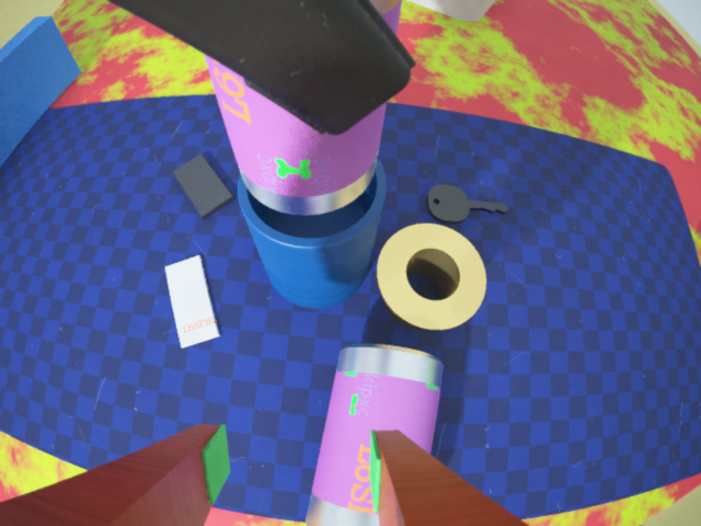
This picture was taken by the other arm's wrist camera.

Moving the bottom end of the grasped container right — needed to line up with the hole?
Yes

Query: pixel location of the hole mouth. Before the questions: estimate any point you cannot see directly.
(311, 179)

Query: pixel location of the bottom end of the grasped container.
(308, 160)

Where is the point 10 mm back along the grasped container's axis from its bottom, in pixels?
(306, 140)

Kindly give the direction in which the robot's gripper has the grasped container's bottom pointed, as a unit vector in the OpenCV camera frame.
[-0.02, 0.39, 0.92]

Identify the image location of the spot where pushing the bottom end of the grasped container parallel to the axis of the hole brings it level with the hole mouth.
(309, 182)

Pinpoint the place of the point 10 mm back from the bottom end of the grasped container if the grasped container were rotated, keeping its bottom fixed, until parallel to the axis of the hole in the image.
(306, 140)
